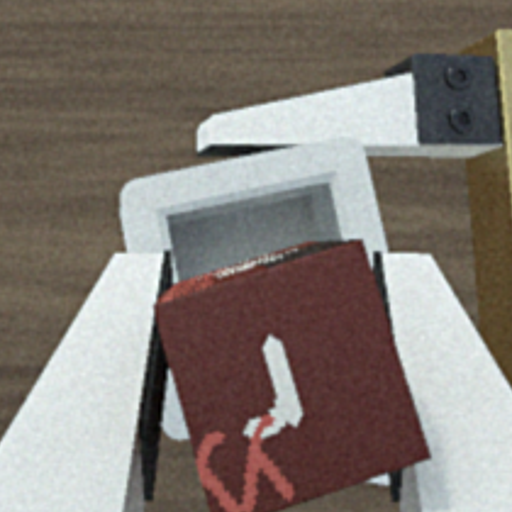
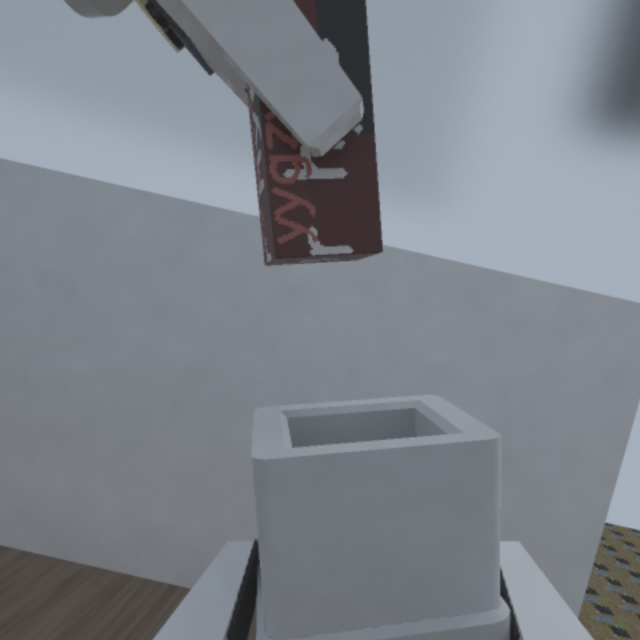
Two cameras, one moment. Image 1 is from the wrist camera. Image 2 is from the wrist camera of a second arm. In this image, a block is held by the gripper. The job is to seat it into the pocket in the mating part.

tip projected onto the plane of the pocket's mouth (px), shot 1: (246, 325)
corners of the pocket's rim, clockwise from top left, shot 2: (286, 411), (414, 401), (454, 431), (292, 445)
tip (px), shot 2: (320, 259)
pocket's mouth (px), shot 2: (362, 420)
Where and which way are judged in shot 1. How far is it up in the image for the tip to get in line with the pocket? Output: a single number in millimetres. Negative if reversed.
6.0
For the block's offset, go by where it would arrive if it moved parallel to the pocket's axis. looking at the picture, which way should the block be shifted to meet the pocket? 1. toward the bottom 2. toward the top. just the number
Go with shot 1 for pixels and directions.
2
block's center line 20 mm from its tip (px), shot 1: (269, 347)
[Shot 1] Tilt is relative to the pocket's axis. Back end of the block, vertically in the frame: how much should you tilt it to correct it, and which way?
2°, up
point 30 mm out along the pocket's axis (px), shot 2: (354, 241)
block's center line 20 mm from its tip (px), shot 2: (309, 134)
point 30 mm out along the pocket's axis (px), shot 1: (285, 281)
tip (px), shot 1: (259, 332)
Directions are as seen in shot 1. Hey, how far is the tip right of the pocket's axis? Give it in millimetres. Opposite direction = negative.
-3.0
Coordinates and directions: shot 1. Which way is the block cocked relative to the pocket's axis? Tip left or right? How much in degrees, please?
1 deg right
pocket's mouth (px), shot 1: (266, 282)
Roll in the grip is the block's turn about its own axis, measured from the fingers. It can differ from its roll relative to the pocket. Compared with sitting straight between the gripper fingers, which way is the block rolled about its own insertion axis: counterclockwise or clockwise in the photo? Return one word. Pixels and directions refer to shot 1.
counterclockwise
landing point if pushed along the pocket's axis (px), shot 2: (329, 417)
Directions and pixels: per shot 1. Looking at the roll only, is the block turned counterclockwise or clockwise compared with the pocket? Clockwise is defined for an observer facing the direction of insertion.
counterclockwise
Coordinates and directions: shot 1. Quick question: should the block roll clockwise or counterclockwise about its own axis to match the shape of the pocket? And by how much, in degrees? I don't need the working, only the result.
5 deg clockwise
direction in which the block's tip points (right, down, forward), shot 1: [-0.06, 0.20, 0.98]
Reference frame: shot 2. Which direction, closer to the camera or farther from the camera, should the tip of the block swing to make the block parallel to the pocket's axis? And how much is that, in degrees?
1 deg farther
